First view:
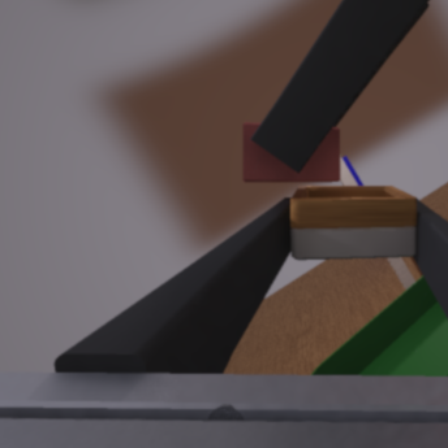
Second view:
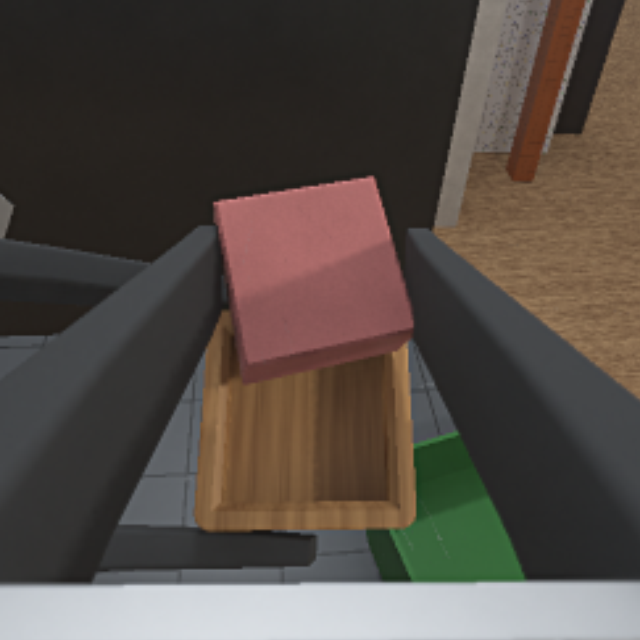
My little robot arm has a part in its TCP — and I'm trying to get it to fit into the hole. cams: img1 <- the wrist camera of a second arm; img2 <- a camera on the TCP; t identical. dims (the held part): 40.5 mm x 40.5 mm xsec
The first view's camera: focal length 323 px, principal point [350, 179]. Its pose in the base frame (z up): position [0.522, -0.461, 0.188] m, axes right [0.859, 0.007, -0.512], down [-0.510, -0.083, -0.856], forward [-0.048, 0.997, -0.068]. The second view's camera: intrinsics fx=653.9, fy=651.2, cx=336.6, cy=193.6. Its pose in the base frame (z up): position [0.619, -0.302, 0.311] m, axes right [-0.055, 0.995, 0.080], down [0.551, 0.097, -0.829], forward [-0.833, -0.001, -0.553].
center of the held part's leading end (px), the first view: [287, 182]
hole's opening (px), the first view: [349, 191]
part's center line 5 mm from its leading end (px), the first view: [287, 171]
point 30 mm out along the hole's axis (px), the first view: [349, 129]
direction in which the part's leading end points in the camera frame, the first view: [0.00, 1.00, -0.01]
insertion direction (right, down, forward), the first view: [0.00, 1.00, 0.08]
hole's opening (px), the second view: [306, 412]
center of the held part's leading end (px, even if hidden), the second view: [304, 293]
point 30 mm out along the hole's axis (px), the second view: [306, 394]
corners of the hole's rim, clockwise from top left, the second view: [230, 332], [384, 332], [391, 500], [219, 502]
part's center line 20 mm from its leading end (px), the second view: [312, 269]
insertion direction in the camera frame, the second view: [-0.04, 0.43, 0.90]
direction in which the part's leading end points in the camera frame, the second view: [-0.14, 0.42, 0.90]
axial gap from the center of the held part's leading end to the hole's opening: 4.7 mm
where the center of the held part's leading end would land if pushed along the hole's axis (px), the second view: [304, 298]
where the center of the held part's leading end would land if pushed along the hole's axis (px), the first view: [287, 192]
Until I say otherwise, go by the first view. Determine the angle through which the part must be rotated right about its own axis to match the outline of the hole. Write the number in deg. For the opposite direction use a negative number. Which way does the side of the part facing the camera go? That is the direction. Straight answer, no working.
-13
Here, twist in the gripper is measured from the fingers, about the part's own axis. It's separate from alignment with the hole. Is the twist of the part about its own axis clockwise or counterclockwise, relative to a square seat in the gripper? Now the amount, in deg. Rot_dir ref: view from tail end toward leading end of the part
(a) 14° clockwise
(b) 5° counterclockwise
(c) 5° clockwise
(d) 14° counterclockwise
d
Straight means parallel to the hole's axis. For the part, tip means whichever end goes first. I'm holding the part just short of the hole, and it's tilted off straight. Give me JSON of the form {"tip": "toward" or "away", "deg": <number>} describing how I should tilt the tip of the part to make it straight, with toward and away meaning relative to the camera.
{"tip": "away", "deg": 6}
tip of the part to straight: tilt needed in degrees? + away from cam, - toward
+6°
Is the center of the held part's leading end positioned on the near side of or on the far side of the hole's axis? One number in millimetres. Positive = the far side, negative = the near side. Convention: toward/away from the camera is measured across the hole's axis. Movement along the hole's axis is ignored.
-0.7
